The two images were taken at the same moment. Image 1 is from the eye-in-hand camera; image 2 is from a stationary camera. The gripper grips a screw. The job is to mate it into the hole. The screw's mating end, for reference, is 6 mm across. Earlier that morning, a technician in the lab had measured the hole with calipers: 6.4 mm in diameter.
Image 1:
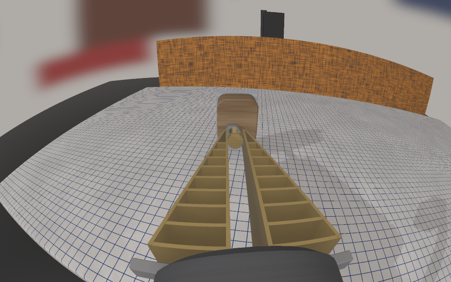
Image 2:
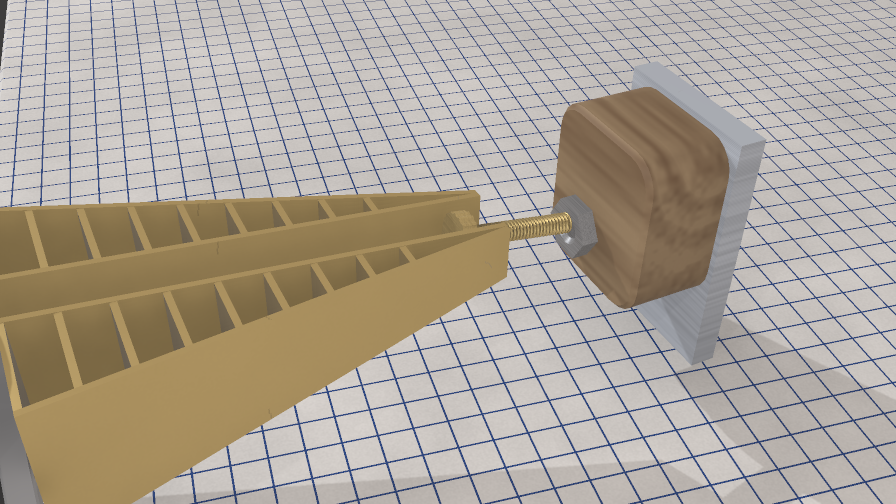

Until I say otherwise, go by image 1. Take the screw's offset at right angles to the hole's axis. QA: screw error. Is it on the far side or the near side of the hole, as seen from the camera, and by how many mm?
Near side, 3.7 mm
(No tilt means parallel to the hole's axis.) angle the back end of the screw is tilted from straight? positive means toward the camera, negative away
+8°
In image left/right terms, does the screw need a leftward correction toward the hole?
Yes
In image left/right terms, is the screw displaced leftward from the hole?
No
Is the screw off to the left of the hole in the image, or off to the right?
It's off to the right.
